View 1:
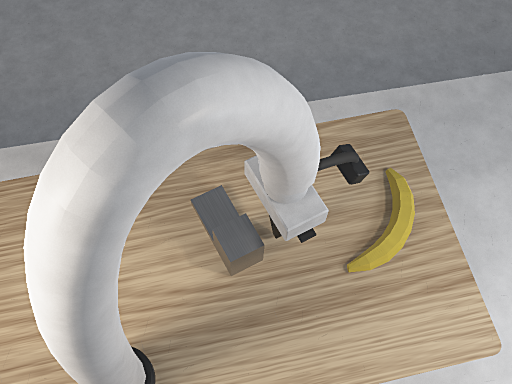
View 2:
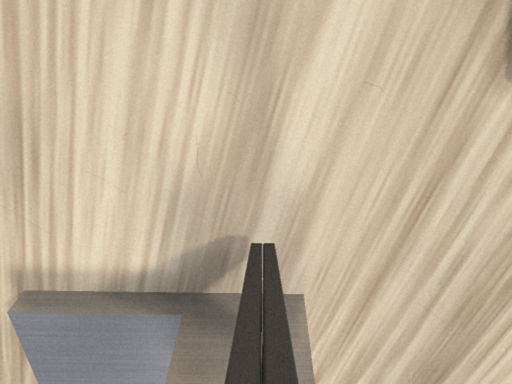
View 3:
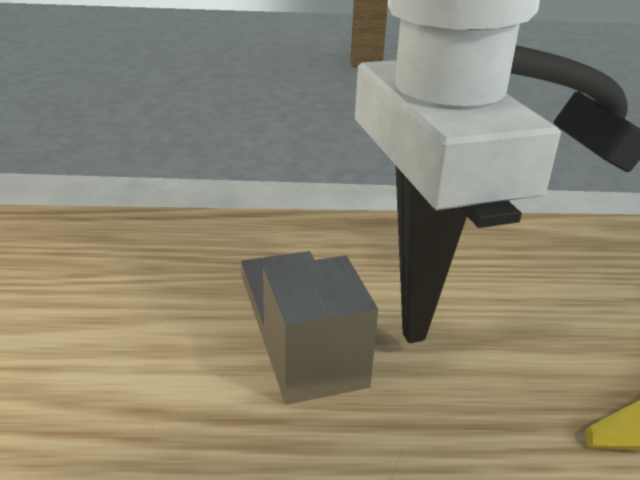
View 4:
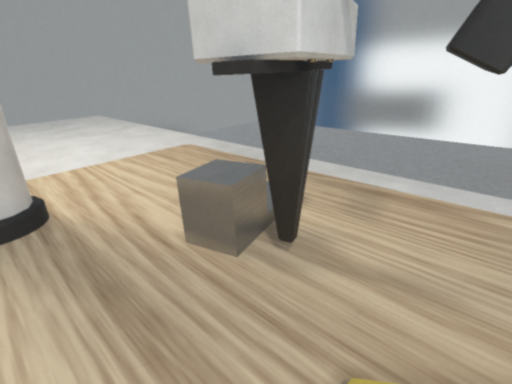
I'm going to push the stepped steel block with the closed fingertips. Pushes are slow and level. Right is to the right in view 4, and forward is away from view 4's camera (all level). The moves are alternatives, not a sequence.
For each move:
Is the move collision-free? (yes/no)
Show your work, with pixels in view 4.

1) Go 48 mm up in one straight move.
Path of the gripper's tip: (287, 239) to (287, 181)
Height above the table: 15 mm to 63 mm
Nothing is in the way.
Answer: yes

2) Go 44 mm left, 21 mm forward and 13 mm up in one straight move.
Path of the gripper's tip: (287, 239) to (232, 215)
Height above the table: 15 mm to 28 mm
After 27 mm, a finger hits the stepped steel block at (239, 180).
Answer: no
